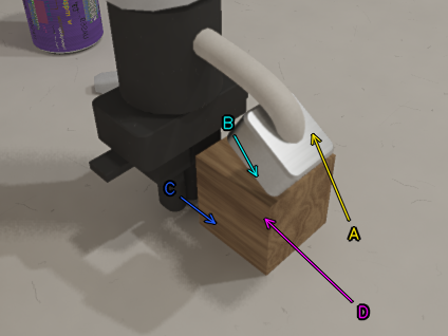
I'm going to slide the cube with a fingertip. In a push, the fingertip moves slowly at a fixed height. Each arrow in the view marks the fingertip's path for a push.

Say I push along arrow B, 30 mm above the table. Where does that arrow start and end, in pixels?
From (234, 135) to (256, 175)

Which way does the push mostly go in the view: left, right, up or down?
down

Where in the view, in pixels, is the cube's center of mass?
(264, 191)

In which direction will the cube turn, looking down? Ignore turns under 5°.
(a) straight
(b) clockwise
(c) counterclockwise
a
